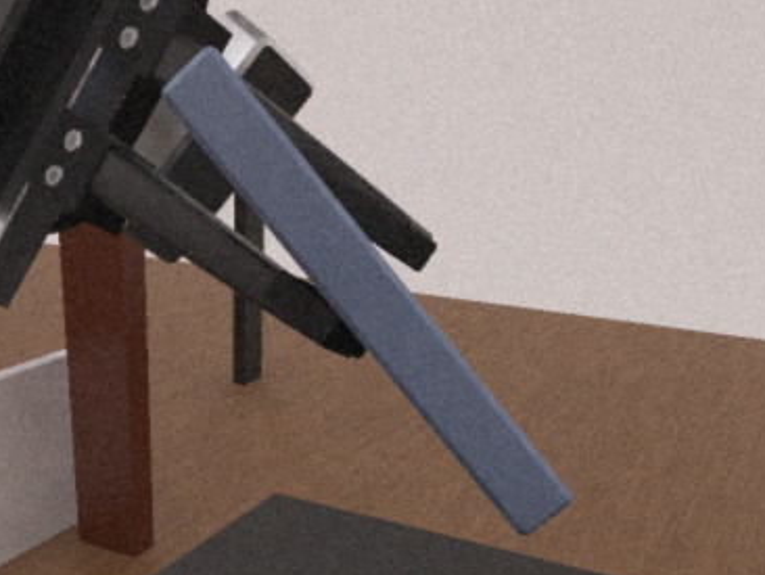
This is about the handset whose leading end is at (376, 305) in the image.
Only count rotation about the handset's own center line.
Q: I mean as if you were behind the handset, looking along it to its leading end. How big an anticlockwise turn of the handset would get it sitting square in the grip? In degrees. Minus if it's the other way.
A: -16
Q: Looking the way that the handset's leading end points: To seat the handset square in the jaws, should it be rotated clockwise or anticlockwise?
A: Clockwise
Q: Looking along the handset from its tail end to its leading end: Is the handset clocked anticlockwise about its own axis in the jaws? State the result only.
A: Yes
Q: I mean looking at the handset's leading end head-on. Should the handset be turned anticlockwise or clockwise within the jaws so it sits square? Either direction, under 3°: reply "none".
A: Anticlockwise
